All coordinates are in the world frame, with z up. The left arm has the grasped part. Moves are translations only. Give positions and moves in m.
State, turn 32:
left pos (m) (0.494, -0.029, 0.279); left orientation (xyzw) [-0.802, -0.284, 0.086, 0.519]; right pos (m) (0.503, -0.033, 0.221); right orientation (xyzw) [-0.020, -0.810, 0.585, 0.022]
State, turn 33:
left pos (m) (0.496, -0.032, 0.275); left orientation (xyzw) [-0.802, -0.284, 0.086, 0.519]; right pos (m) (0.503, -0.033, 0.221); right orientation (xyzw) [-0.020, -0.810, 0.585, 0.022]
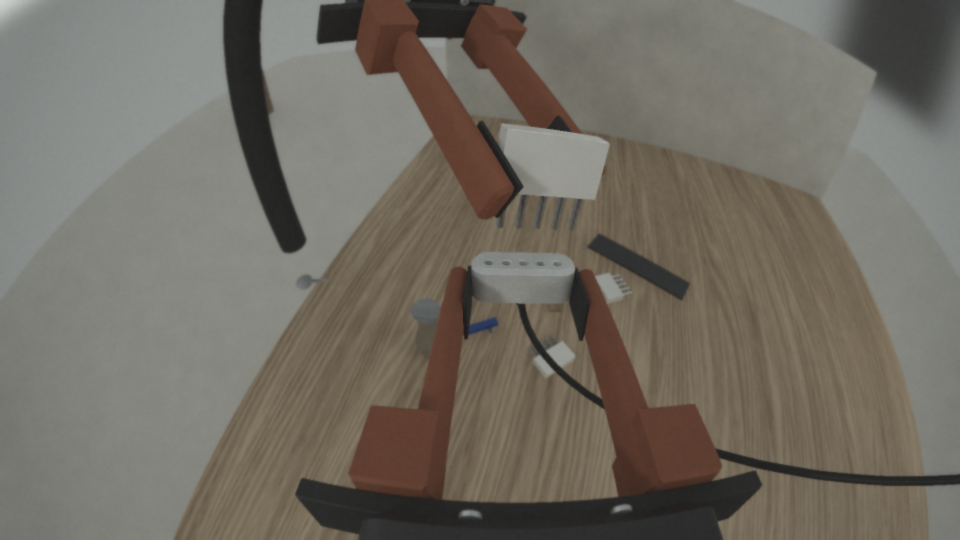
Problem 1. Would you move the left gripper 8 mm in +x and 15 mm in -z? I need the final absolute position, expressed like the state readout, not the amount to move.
(0.504, -0.032, 0.260)
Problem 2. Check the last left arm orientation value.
[-0.802, -0.284, 0.086, 0.519]
